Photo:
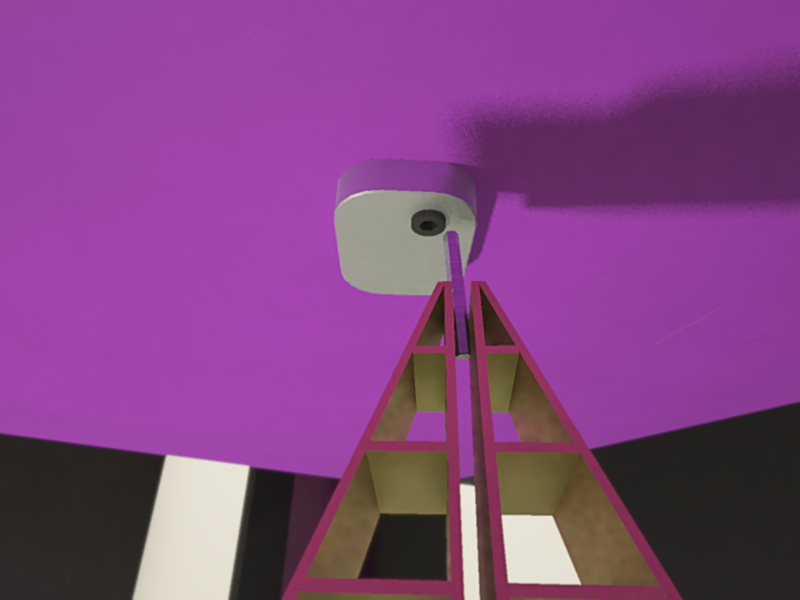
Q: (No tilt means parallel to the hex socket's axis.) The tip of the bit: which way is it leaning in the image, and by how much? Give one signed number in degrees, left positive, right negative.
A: 4°

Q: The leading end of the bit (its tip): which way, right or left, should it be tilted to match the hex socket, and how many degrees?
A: Right, 4°

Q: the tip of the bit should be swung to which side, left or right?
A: right

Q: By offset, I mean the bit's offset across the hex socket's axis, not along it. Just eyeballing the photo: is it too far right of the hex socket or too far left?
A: It's too far right.

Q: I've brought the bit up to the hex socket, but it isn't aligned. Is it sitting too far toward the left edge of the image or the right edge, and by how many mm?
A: The right edge, 5.3 mm

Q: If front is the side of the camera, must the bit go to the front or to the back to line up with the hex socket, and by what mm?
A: To the back, 2.2 mm.

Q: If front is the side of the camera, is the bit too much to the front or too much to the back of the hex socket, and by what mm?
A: Too much to the front, 2.2 mm.

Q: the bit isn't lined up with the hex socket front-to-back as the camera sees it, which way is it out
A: forward, toward the camera
